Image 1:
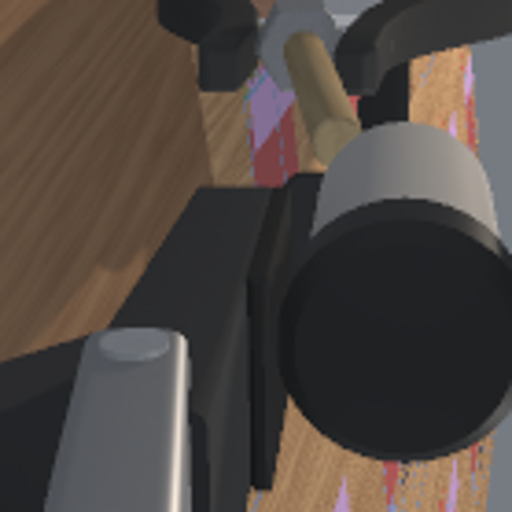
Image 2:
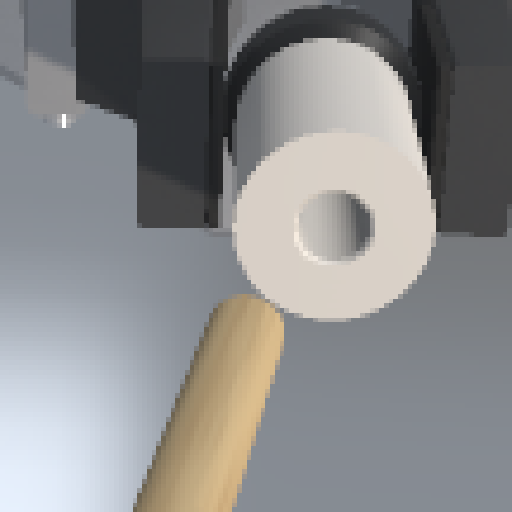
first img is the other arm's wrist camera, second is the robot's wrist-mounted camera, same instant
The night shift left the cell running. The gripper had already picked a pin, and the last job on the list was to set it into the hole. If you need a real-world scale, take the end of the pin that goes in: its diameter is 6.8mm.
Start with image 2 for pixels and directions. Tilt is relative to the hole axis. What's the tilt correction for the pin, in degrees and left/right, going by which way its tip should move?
8° left
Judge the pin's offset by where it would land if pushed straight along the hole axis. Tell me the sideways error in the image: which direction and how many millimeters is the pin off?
Left, 8.3 mm
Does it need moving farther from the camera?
No.
